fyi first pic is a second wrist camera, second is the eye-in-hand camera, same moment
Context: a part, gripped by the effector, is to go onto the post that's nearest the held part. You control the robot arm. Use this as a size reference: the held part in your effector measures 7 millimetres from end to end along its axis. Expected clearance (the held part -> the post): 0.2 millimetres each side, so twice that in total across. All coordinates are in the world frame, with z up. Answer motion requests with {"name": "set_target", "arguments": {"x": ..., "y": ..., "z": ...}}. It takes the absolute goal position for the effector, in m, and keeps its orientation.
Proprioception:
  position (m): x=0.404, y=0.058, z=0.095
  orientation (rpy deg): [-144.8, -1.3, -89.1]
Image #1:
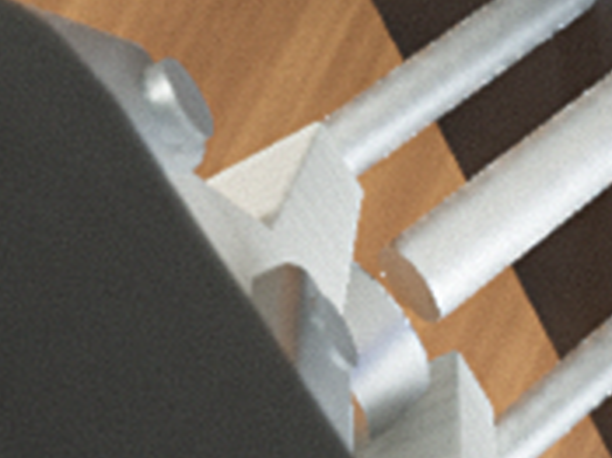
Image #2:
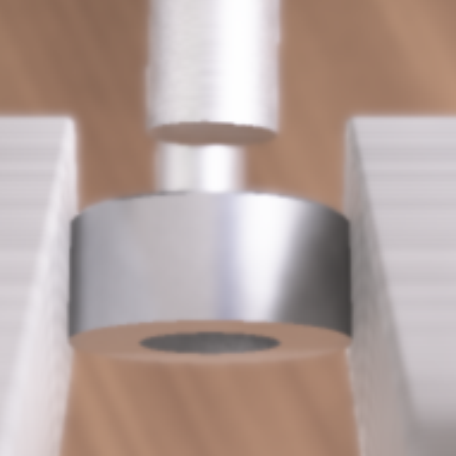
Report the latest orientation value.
[-144.8, -1.3, -89.1]
